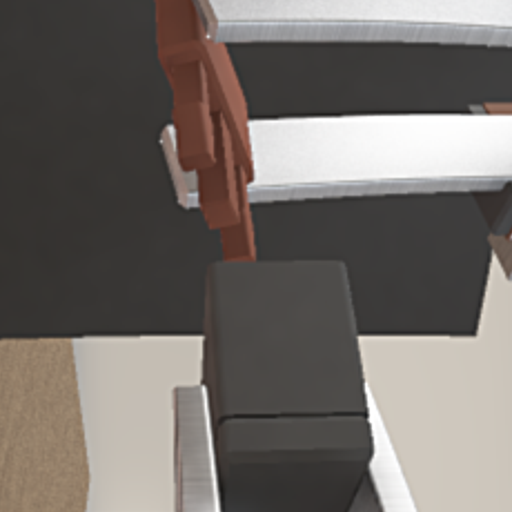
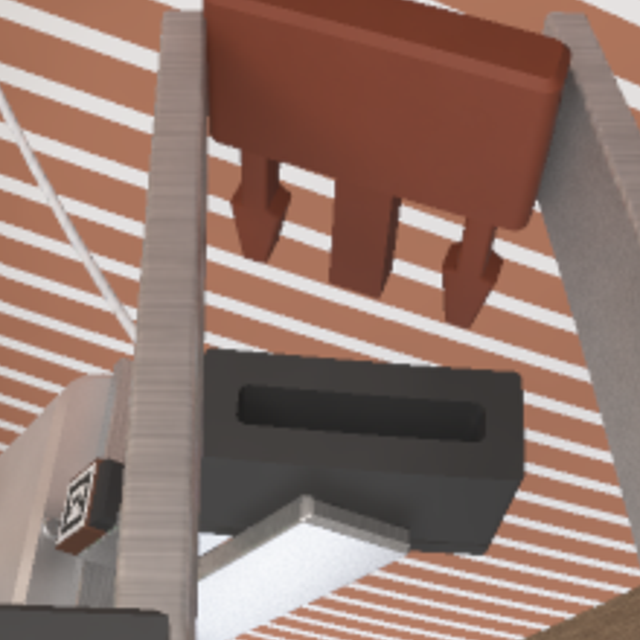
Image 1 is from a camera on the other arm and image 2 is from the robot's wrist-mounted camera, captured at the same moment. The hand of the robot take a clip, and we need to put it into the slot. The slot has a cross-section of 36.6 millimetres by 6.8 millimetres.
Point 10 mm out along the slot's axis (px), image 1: [256, 306]
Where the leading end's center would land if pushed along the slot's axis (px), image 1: [231, 348]
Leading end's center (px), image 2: [360, 278]
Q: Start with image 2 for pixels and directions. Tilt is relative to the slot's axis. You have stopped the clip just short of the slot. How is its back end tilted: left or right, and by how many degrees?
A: Left, 2°
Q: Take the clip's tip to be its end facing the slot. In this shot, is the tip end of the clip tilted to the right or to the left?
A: It's tilted to the right.
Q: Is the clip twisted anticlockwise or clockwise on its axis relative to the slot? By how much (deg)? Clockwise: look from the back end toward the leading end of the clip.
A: 18 degrees clockwise
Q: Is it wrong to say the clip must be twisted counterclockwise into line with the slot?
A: No
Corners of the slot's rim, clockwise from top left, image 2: [240, 383], [485, 403], [485, 442], [235, 423]
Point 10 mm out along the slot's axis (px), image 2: [369, 378]
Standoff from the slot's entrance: 0.027 m
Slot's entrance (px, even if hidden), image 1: [262, 359]
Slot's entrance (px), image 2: [362, 414]
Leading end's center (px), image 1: [219, 216]
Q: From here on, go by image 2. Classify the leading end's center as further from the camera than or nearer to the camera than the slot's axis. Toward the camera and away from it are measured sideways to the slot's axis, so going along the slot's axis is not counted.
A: Further
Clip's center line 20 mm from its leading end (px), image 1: [211, 131]
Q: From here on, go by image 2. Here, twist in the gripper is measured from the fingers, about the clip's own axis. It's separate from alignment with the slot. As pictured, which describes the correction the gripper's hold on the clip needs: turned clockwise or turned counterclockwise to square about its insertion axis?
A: It needs to be turned counterclockwise.
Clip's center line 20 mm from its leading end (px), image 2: [370, 177]
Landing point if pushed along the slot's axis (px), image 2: [342, 383]
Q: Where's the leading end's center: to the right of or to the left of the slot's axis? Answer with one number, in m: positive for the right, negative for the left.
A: -0.004
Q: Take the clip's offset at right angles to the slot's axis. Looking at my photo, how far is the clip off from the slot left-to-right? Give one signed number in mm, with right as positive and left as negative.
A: -4 mm
